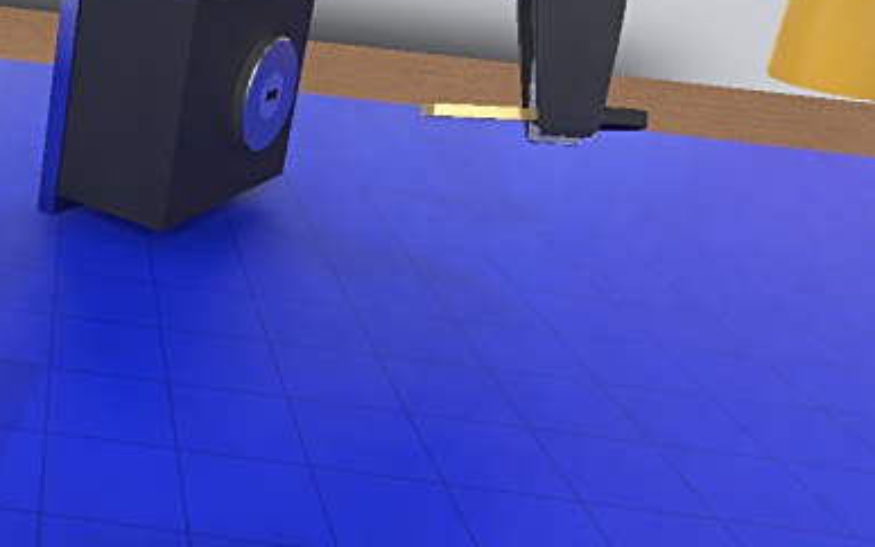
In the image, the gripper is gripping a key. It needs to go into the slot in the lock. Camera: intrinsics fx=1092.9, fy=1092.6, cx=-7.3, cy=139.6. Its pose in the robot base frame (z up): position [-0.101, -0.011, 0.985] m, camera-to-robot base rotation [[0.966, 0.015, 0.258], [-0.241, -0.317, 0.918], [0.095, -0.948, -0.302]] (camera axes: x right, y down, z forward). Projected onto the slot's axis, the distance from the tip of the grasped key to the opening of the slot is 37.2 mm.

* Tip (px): (421, 109)
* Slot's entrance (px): (271, 95)
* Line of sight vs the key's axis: 89.9 degrees
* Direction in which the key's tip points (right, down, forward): [-0.93, -0.07, 0.36]
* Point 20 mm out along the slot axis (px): (344, 114)
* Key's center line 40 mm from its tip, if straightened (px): (601, 153)
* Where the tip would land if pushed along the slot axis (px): (279, 75)
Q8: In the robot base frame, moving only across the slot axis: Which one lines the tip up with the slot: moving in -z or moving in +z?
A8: -z
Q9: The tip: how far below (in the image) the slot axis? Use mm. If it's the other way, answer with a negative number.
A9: -5.7
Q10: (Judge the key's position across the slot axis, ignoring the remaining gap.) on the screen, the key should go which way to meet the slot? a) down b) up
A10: a
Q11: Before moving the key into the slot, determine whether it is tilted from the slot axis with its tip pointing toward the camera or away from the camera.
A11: Toward
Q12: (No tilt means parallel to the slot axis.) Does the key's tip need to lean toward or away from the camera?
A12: It needs to lean away from the camera.
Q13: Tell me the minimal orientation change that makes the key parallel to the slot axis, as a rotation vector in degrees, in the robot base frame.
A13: [6, 5, -17]
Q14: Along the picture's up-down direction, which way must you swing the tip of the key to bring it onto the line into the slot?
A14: Upward
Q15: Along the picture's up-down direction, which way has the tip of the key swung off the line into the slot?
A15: Downward
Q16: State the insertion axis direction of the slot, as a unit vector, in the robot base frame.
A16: [-0.60, 0.80, 0.00]
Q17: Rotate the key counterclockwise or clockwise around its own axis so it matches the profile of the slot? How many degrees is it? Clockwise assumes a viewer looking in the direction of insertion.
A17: Unclear from this view: somewhere between 0.0 degrees and 39.0 degrees counterclockwise. I'd look again from closer, or from another side.
